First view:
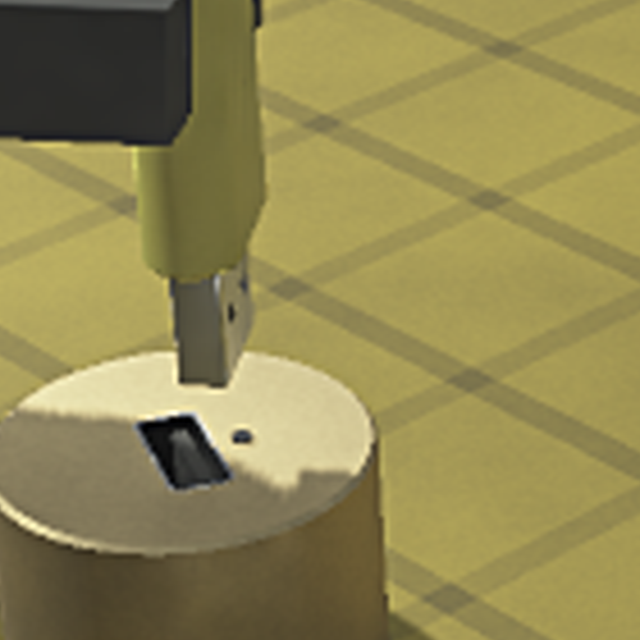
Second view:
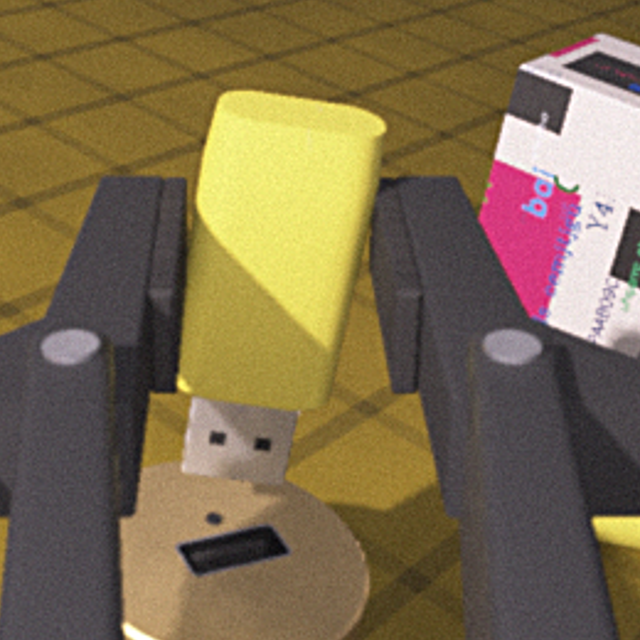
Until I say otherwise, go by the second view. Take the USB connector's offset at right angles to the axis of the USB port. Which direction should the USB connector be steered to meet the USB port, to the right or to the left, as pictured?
It should be steered to the right.

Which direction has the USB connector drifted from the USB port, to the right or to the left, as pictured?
It has drifted to the left.

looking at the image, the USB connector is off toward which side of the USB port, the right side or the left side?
the left side

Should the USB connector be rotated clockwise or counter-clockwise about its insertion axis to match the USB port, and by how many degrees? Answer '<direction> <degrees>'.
counter-clockwise 28

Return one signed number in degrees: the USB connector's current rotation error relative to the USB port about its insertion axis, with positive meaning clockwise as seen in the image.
28

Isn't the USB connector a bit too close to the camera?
No

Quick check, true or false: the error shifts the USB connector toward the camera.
False
